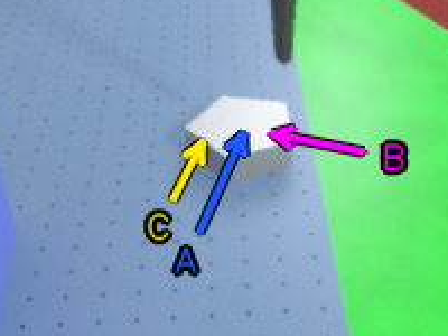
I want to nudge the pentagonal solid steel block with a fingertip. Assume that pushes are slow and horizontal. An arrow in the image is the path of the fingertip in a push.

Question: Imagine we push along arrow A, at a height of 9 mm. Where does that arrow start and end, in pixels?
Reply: From (200, 231) to (243, 134)

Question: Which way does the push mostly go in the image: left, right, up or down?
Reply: up

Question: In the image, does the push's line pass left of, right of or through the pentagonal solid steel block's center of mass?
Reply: Through it

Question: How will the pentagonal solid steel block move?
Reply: It slides along with almost no turn.
